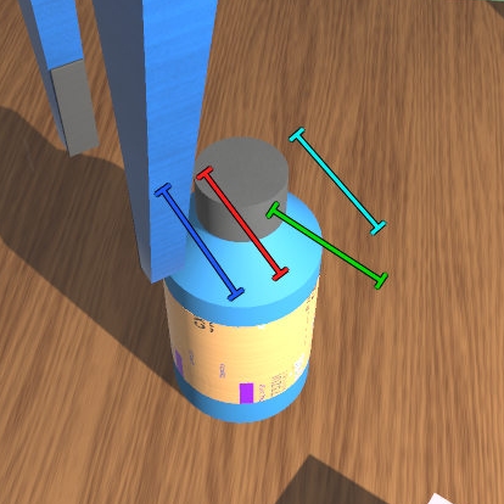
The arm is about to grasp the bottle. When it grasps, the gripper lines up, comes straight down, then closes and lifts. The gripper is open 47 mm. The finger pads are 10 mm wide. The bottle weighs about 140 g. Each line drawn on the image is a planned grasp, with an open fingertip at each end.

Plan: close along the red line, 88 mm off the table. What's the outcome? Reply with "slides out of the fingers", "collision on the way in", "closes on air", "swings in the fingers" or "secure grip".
secure grip
